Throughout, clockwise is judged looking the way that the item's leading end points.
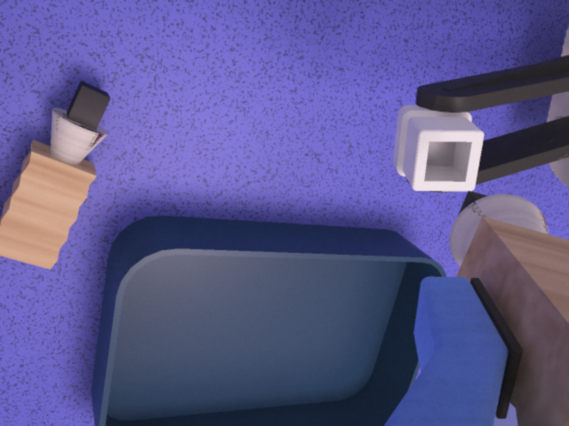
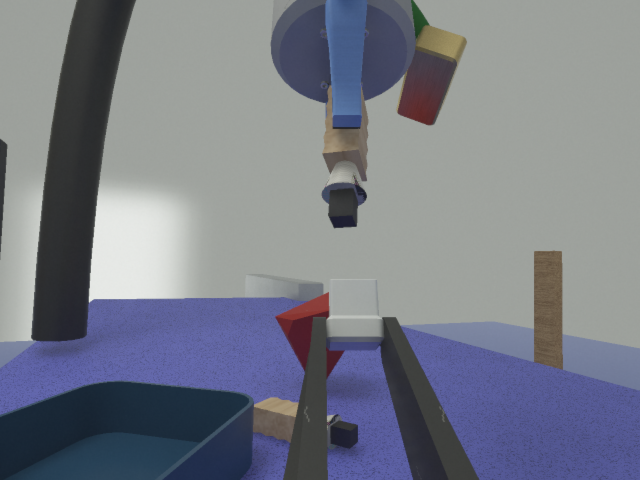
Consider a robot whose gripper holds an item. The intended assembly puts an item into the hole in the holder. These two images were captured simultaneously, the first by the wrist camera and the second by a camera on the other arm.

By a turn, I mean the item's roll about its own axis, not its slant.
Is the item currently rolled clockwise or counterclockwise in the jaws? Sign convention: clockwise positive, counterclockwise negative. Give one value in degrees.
+14
